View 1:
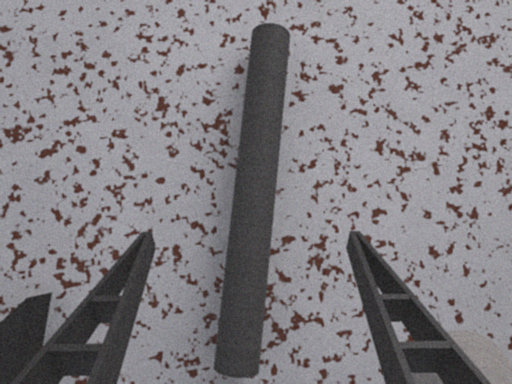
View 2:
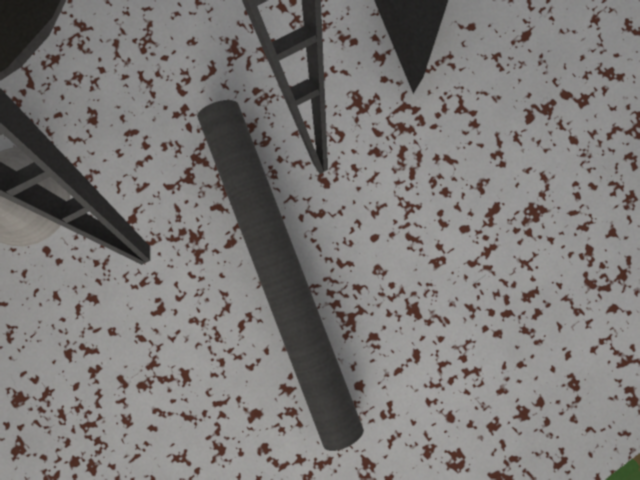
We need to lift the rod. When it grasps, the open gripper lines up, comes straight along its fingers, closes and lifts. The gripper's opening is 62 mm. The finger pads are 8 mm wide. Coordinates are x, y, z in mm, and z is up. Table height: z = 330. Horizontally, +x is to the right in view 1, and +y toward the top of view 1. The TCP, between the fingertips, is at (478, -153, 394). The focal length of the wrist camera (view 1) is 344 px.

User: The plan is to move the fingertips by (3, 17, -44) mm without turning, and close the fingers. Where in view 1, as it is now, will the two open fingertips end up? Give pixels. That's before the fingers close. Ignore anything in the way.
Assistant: (189, 203) and (326, 203)

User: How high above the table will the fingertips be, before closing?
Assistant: 20 mm

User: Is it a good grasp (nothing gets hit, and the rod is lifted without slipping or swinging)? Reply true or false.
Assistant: false
